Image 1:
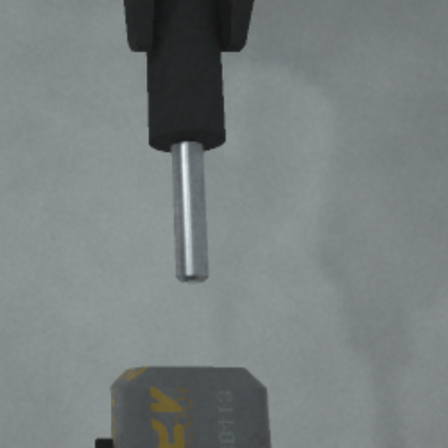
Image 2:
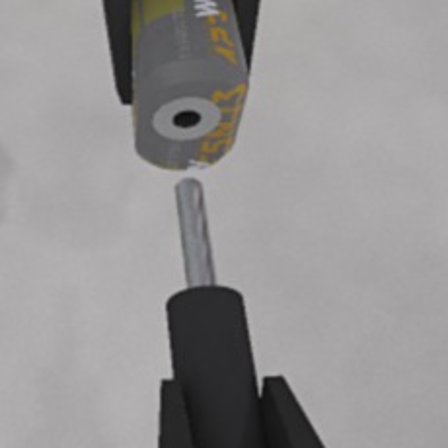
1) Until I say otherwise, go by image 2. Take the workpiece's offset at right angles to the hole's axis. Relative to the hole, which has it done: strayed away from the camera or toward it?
away
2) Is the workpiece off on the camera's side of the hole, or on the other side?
the other side
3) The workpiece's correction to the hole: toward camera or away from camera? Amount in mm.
Toward camera, 1 mm.
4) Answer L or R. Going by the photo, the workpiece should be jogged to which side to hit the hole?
R
